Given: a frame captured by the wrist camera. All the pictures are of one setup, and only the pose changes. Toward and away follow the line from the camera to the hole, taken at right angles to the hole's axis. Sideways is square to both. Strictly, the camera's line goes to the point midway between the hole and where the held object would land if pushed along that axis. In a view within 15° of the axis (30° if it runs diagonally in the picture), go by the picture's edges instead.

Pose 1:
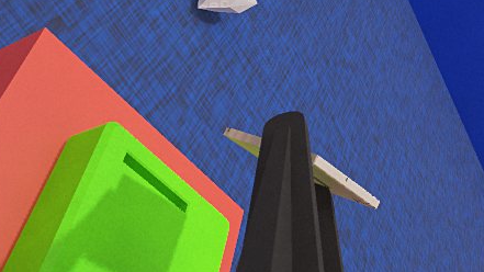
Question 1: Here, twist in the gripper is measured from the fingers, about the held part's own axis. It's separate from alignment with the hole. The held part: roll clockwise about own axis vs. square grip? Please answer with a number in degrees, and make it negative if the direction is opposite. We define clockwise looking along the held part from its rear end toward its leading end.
-30
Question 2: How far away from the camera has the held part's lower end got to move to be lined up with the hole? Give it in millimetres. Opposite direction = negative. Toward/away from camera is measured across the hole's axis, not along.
-3.8
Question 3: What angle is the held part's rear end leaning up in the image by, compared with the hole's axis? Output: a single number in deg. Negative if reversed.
-21
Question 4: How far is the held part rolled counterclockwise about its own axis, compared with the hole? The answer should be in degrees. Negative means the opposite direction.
10
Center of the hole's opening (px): (158, 183)
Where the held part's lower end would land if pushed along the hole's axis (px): (167, 178)

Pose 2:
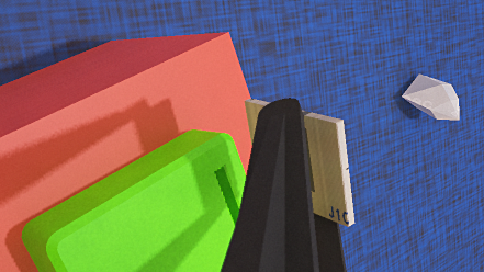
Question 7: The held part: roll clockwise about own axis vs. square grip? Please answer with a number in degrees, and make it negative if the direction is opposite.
13
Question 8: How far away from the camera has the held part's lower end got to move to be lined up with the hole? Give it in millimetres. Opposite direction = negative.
6.3
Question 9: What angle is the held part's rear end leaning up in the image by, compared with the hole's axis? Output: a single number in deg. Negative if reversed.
-7
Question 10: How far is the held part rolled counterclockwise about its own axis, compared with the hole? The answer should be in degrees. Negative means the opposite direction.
-7
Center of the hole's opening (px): (235, 210)
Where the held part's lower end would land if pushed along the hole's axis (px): (230, 142)

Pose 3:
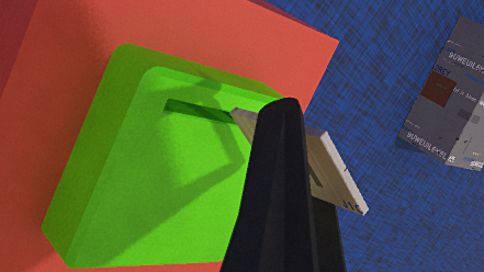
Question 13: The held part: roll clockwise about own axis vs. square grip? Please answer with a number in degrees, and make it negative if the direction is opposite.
-10
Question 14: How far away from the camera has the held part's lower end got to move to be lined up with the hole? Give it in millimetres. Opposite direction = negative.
-10.6
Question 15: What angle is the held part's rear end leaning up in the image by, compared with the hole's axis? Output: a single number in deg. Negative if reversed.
12
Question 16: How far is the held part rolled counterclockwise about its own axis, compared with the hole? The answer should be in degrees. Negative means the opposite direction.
-37
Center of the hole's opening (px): (208, 113)
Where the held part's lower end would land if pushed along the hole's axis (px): (234, 129)

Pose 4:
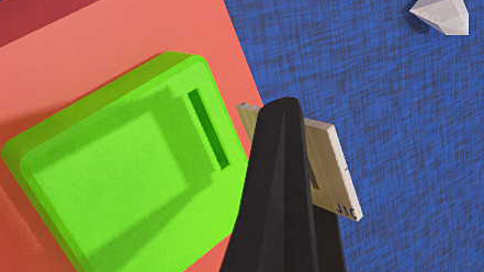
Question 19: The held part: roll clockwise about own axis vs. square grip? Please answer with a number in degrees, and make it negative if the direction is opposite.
0
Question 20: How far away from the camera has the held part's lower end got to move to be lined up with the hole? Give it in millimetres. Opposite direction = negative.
0.0
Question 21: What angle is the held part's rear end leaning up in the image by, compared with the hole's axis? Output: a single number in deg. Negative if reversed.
0
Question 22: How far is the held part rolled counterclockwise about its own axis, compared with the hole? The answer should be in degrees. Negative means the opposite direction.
0
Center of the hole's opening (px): (210, 130)
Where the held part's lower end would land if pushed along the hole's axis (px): (210, 130)

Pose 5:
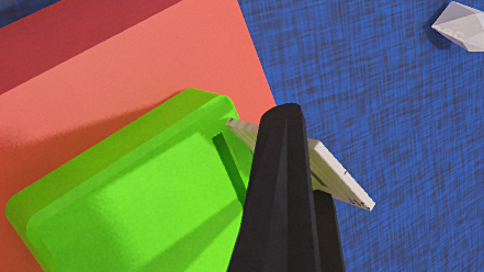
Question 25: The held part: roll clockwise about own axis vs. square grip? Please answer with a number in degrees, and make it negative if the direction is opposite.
-21
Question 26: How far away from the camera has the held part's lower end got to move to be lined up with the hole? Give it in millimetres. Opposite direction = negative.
-2.6
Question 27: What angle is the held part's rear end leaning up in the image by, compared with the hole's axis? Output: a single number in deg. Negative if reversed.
1
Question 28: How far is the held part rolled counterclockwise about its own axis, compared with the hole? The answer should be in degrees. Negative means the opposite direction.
21
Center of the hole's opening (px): (236, 177)
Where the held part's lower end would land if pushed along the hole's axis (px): (255, 149)

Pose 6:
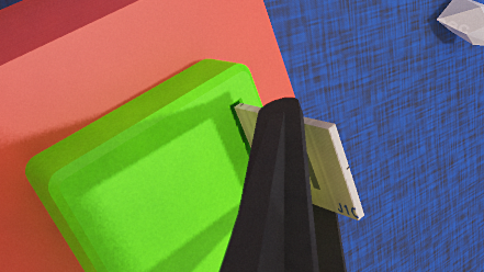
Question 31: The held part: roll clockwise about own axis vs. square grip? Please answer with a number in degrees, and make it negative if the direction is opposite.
0
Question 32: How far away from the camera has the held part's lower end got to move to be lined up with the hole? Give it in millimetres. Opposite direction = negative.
-0.2
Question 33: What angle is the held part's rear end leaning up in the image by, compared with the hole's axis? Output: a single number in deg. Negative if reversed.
1
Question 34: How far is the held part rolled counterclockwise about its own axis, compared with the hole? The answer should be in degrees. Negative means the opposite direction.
1
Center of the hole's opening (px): (252, 146)
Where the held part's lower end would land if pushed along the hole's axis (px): (253, 146)

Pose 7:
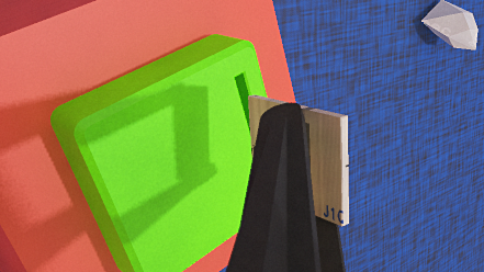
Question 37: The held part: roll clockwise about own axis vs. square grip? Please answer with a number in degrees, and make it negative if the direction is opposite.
21
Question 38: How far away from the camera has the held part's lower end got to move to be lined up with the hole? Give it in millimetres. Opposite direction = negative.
9.4
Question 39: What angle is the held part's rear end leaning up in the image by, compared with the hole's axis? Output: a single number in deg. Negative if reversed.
3
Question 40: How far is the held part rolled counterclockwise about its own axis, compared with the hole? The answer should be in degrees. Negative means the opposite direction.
-16
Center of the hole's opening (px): (251, 115)
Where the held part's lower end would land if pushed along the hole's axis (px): (217, 128)

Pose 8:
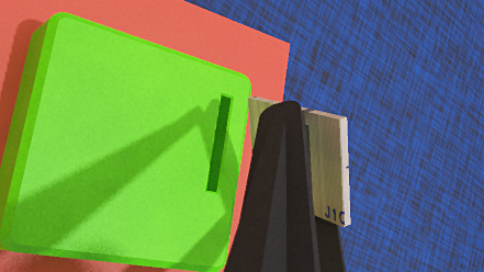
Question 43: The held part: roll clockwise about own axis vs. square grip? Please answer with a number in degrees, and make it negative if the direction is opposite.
19
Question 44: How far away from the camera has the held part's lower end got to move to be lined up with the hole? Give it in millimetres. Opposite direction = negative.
-4.2
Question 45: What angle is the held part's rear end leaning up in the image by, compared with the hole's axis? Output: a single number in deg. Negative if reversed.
-17
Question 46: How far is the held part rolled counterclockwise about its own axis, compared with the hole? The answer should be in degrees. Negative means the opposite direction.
27
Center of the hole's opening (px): (220, 142)
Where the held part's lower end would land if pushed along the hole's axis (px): (235, 147)
